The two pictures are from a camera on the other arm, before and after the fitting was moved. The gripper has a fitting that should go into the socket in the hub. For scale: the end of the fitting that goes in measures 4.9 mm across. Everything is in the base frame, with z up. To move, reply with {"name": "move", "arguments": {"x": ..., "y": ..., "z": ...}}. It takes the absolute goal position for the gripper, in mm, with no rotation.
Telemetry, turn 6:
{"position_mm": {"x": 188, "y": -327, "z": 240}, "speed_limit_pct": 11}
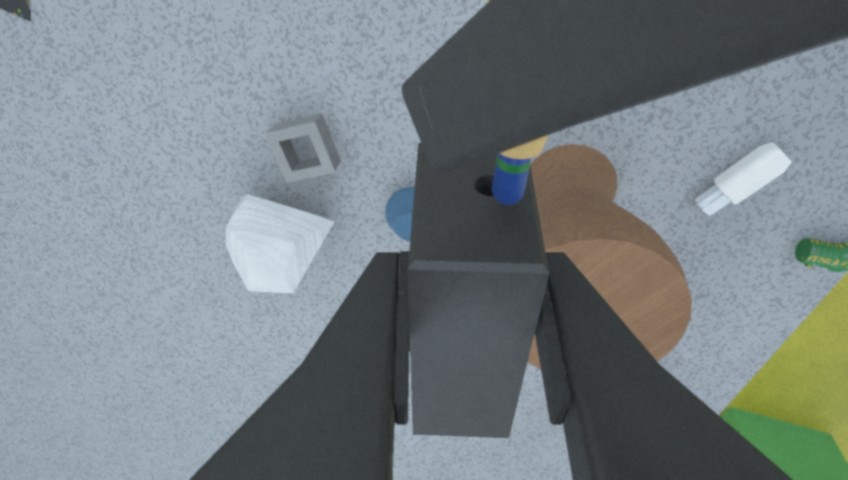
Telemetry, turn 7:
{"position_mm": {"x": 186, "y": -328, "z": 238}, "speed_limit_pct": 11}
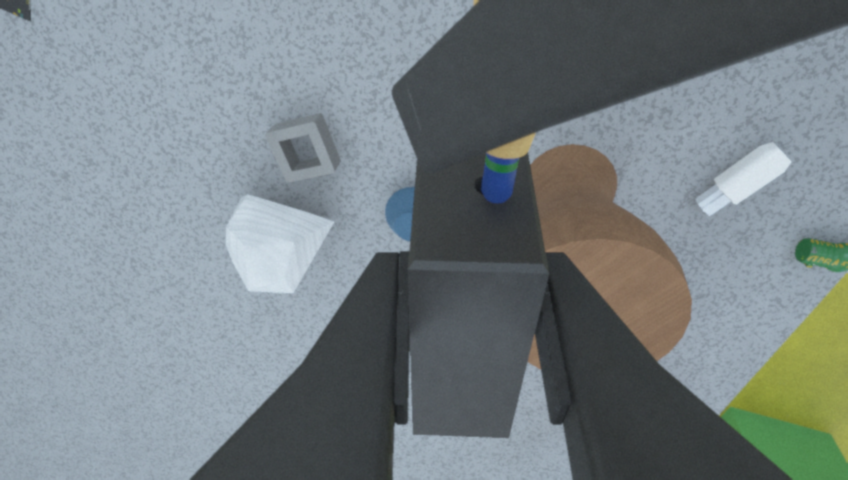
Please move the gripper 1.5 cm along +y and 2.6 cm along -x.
{"name": "move", "arguments": {"x": 160, "y": -313, "z": 238}}
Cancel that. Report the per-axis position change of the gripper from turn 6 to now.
{"x": -2, "y": -1, "z": -2}
